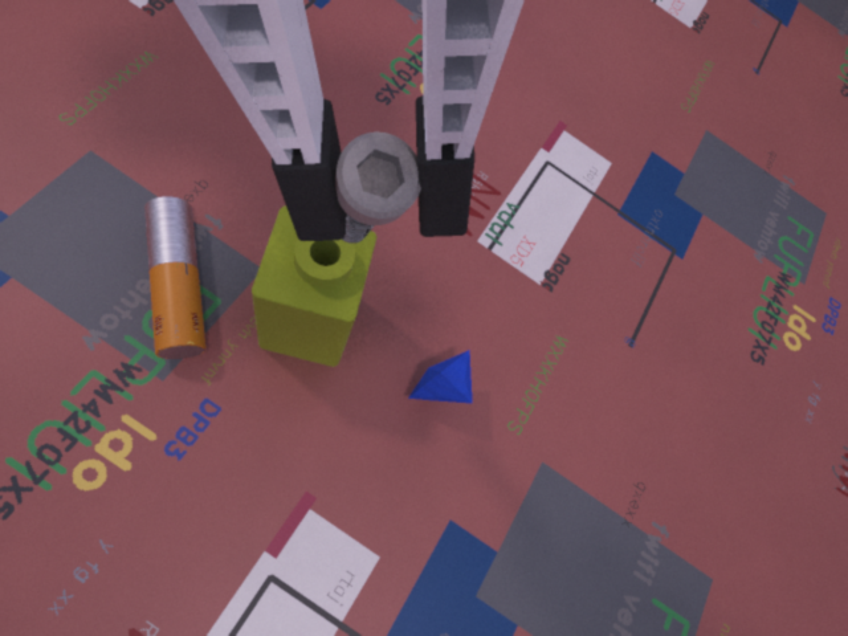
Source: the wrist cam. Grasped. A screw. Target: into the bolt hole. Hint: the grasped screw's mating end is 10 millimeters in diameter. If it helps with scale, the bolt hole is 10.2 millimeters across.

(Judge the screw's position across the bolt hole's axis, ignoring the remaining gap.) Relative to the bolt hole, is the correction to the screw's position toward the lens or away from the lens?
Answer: Away from the lens
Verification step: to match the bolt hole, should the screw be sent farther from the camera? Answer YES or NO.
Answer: YES
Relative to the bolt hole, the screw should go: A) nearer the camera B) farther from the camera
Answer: B
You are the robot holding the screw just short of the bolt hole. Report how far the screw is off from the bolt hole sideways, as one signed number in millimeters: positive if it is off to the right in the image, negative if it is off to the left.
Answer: +6.4 mm
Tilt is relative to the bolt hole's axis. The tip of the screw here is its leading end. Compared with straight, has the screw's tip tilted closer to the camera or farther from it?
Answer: Farther from the camera.
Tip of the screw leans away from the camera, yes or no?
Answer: Yes
